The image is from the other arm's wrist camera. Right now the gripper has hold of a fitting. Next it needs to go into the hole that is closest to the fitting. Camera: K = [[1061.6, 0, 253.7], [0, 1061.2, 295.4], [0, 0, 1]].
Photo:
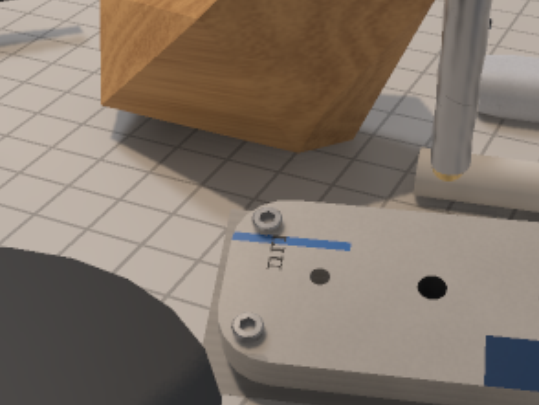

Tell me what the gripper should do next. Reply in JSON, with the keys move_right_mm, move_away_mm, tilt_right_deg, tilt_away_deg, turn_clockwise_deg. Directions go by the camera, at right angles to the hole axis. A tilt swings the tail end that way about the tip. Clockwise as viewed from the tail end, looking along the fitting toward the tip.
{"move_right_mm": 0.6, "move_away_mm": 6.0, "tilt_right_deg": 2, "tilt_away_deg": 1, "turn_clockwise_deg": 0}
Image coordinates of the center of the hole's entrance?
(432, 287)
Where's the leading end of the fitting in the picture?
(448, 169)
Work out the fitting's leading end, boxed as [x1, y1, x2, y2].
[432, 157, 464, 181]
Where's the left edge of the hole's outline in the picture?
(417, 285)
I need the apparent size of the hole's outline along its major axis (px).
30
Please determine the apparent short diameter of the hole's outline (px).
24
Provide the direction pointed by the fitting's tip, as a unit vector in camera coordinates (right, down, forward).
[0.07, 0.56, 0.83]
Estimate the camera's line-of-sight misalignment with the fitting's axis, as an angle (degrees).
40.7
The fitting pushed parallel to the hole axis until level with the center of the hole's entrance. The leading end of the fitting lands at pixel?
(423, 317)
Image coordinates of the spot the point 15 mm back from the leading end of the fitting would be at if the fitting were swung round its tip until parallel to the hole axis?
(462, 86)
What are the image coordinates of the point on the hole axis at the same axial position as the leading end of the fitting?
(458, 136)
